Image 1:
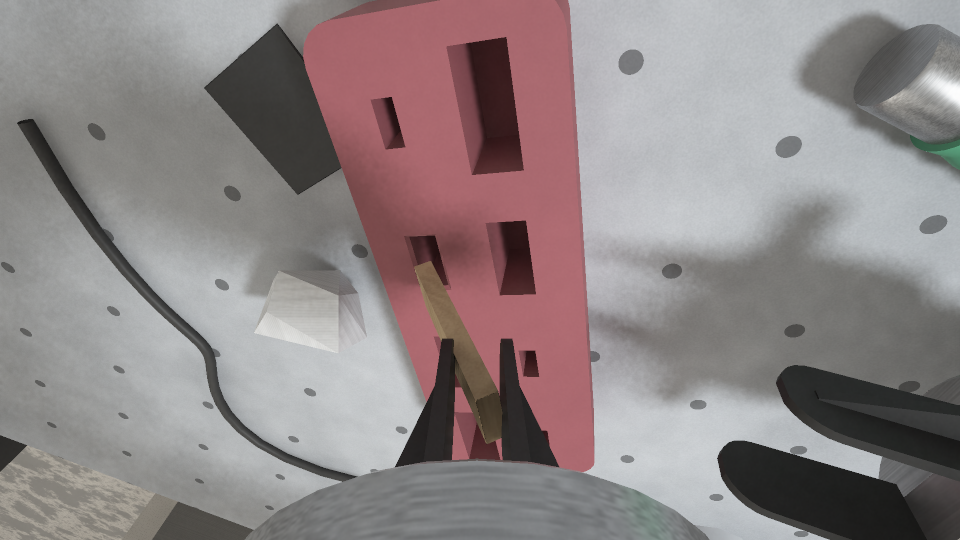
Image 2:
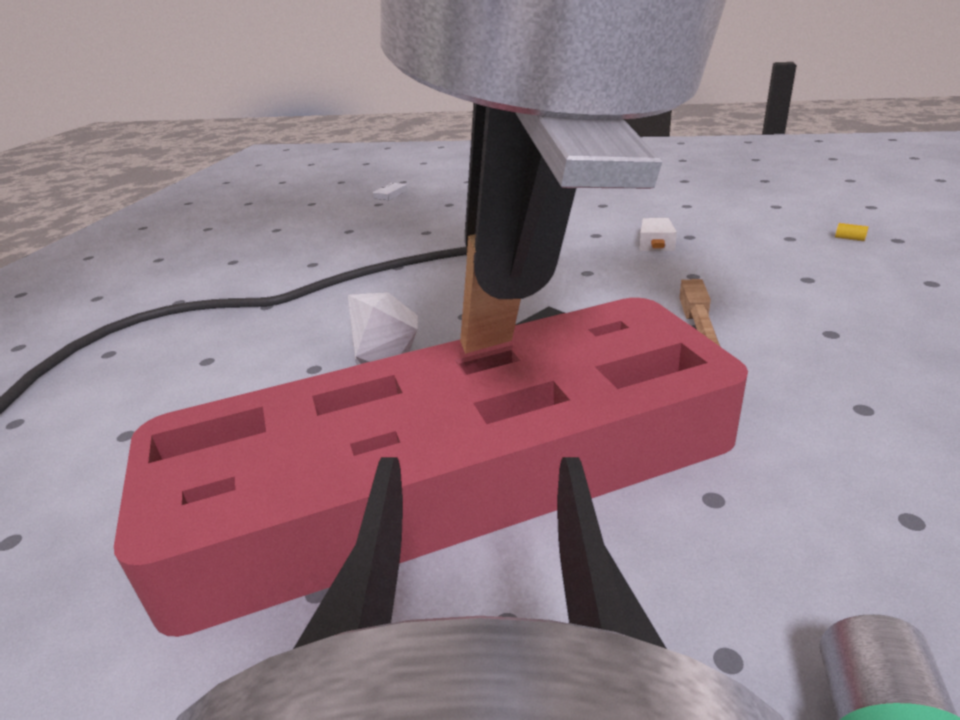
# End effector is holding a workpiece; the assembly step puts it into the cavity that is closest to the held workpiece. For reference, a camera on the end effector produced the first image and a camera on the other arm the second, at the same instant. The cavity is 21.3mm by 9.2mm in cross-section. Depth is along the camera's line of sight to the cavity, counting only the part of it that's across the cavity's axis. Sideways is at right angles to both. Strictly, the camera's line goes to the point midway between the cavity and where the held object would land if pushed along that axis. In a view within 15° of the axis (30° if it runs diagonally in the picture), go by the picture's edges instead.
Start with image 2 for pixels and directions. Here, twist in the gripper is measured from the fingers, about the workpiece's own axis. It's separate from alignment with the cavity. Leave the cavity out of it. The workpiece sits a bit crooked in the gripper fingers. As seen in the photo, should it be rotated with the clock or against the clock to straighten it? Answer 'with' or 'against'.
with
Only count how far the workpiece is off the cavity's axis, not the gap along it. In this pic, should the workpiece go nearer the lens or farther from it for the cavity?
Farther
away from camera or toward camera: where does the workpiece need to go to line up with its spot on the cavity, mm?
away from camera, 2.6 mm
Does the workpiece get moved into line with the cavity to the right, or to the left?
right
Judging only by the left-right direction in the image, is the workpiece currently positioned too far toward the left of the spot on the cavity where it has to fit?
Yes
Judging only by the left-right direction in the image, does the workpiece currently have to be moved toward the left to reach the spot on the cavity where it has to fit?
No
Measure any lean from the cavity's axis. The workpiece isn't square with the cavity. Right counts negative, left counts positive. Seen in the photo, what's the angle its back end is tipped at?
-7°
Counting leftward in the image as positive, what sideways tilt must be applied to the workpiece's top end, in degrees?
7°
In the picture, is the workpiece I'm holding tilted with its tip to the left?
Yes
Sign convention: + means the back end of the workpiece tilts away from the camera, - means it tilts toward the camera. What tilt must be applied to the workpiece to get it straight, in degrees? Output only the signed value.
+30
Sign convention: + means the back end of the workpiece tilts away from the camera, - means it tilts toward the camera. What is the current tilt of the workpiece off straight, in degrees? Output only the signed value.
-30
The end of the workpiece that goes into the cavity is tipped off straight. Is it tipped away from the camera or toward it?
away
